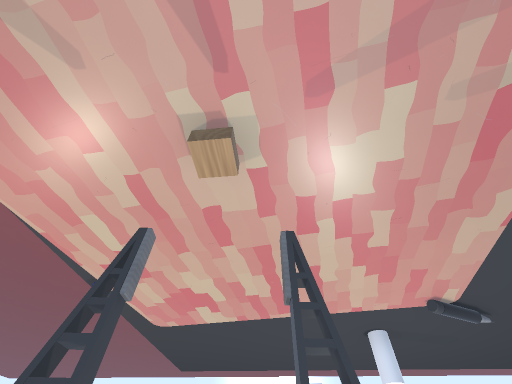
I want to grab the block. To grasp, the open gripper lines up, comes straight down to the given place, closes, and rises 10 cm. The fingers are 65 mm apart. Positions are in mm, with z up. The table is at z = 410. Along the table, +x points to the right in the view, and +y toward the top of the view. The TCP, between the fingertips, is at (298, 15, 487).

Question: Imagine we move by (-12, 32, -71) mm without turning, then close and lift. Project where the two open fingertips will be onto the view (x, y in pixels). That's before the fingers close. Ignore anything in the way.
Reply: (158, 114) and (258, 116)

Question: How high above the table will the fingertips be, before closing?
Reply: 5 mm

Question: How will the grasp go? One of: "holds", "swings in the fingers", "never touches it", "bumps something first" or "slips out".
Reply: never touches it

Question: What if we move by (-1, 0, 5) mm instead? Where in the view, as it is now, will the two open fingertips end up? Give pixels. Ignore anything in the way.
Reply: (149, 239) and (278, 242)

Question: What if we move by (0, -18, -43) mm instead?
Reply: (181, 200) and (274, 203)
